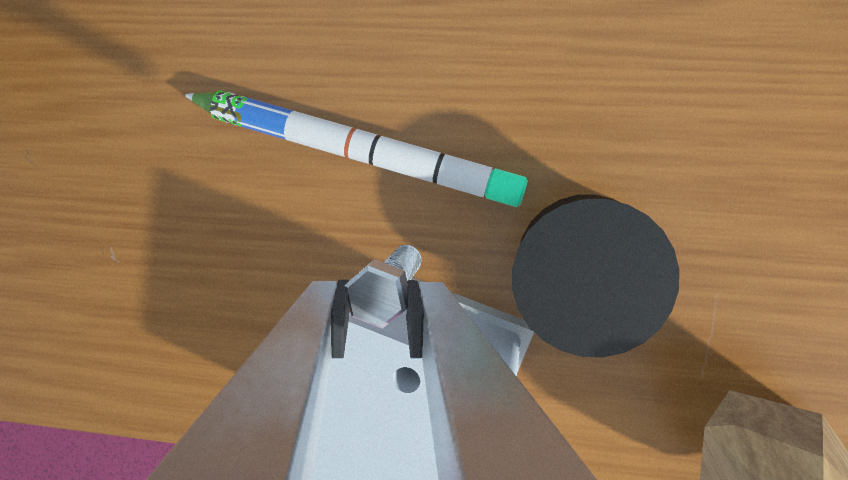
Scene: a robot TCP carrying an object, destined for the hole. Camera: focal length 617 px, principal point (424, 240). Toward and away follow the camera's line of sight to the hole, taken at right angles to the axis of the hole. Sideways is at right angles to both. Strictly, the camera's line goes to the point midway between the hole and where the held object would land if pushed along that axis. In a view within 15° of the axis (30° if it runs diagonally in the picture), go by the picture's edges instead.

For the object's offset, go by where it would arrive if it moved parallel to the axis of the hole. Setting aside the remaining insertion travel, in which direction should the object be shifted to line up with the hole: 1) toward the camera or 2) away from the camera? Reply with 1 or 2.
2
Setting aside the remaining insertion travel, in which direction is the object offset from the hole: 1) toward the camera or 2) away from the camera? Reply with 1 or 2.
1
